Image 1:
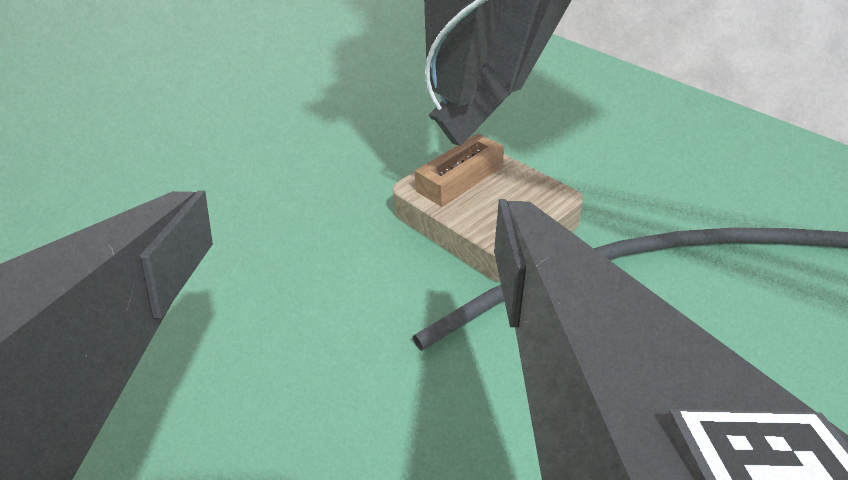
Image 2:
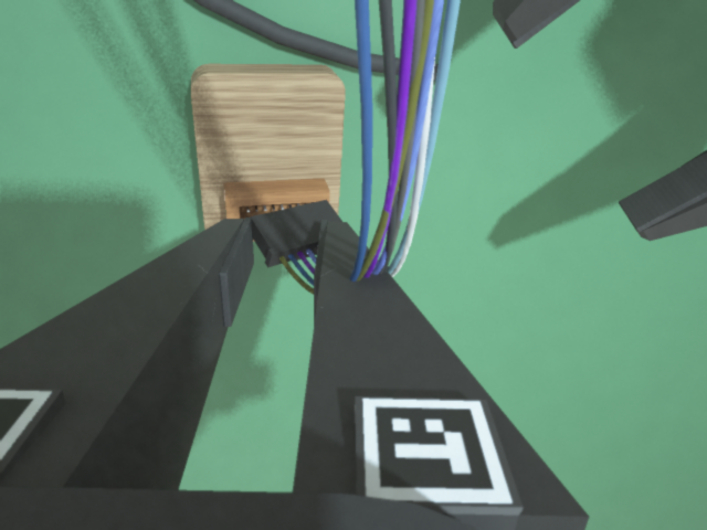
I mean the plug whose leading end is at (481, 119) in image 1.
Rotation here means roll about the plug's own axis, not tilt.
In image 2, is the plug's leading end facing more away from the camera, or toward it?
away
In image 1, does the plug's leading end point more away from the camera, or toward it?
away
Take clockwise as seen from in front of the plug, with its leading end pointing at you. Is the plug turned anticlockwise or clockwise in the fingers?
anticlockwise
